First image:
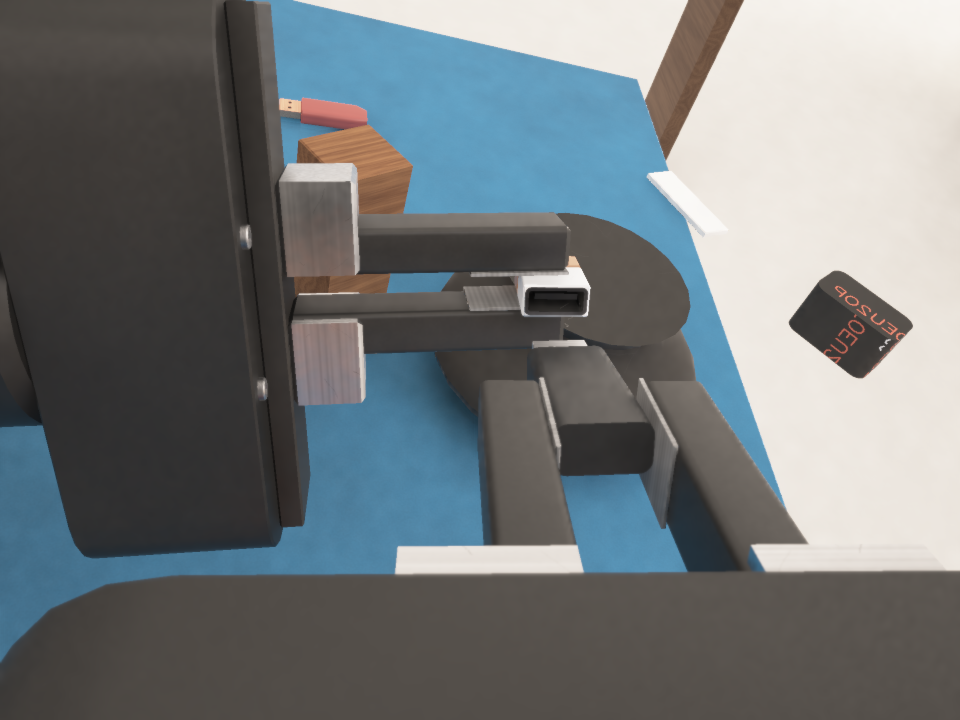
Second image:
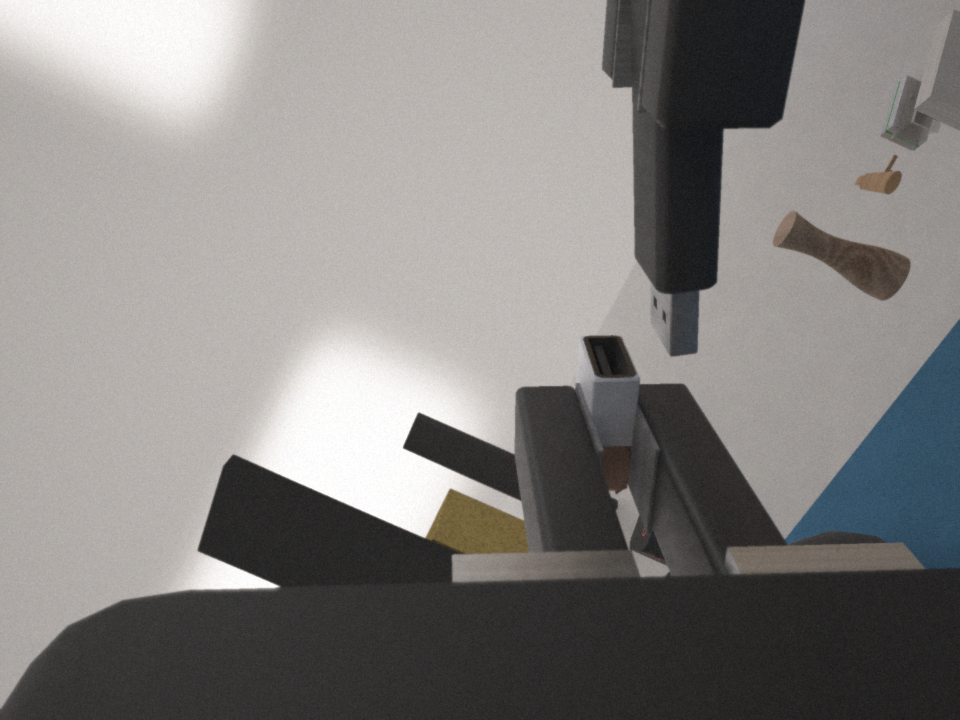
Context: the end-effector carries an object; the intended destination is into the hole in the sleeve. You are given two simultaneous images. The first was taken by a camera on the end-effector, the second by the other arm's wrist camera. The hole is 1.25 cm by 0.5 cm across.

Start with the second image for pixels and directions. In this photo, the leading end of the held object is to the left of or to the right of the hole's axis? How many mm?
right, 10.1 mm

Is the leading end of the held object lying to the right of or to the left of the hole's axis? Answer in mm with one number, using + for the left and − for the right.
-10.1

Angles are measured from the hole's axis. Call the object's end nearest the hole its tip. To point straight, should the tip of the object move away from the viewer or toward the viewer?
toward

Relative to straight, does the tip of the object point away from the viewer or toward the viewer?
away

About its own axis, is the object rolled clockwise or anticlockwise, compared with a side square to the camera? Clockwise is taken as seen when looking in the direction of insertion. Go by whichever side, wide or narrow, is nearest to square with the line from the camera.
anticlockwise

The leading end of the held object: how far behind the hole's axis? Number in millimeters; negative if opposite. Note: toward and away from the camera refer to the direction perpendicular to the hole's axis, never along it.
3.6

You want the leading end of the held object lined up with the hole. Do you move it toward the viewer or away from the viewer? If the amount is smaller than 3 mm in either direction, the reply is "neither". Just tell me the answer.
toward

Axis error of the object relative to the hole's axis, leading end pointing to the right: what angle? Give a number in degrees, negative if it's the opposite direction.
6

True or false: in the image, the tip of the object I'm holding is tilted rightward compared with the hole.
True

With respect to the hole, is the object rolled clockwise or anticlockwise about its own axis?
anticlockwise

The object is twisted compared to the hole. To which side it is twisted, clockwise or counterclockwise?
Counterclockwise

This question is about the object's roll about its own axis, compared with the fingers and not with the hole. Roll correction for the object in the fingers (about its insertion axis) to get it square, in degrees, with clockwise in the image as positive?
2°
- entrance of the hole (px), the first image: [556, 301]
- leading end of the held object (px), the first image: [557, 349]
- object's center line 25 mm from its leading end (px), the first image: [575, 388]
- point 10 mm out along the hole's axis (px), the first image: [562, 317]
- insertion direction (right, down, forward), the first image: [-0.04, -0.42, 0.91]
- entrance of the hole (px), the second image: [608, 355]
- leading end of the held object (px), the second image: [673, 338]
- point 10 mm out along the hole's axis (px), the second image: [613, 301]
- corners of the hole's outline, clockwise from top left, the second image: [587, 338], [616, 337], [631, 374], [600, 375]
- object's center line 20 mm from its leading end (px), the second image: [674, 223]
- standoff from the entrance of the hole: 2.6 mm
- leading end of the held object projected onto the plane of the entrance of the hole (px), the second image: [671, 352]
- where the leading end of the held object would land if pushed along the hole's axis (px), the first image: [556, 344]

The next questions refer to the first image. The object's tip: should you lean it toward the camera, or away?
toward

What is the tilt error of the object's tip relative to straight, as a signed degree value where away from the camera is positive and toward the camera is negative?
+6°
